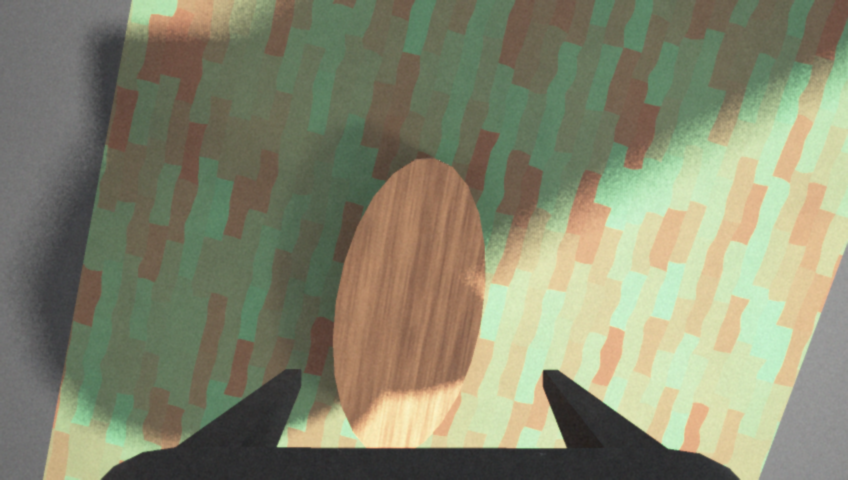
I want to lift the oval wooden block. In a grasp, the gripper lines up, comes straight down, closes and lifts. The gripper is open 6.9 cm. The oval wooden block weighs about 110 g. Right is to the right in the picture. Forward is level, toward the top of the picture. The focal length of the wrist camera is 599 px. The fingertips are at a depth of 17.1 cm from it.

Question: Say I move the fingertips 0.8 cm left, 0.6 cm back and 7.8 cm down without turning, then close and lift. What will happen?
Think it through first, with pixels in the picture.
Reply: Open fingertips: [320, 319] and [486, 320]
Their height above the table: 2.0 cm
Way in: clear.
The fingers overlap it by 1.4 cm from their tips.
Width at the pads: 5.7 cm
Once gripped, the pads press on it head-on.
Weight: about 110 g
Center of mass: [409, 301], 0.7 cm horizontally from the middle of where it's gripped
The pads can hold that.
Answer: It's held firmly, and lifts cleanly.
